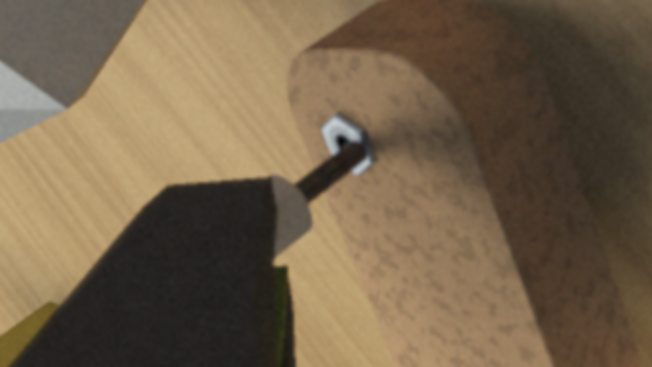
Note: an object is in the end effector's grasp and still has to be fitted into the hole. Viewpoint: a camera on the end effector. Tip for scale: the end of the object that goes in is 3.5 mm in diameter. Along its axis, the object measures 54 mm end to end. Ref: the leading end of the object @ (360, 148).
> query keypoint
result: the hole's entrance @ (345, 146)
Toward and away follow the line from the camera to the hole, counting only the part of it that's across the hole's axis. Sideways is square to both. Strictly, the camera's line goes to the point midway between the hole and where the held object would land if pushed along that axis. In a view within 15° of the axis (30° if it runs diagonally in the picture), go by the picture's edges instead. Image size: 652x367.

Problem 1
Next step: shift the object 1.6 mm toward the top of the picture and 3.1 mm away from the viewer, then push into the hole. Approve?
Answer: Yes. It's already straight, so go ahead.

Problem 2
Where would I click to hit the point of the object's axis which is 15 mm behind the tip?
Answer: (283, 208)

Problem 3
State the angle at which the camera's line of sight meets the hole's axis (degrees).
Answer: 59°

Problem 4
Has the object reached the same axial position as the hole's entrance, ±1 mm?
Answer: Yes

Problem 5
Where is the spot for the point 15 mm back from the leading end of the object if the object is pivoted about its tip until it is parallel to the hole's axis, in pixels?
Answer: (283, 208)

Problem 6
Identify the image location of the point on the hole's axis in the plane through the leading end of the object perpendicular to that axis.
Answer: (345, 146)

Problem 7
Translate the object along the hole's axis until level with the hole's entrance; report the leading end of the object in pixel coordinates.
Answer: (361, 148)
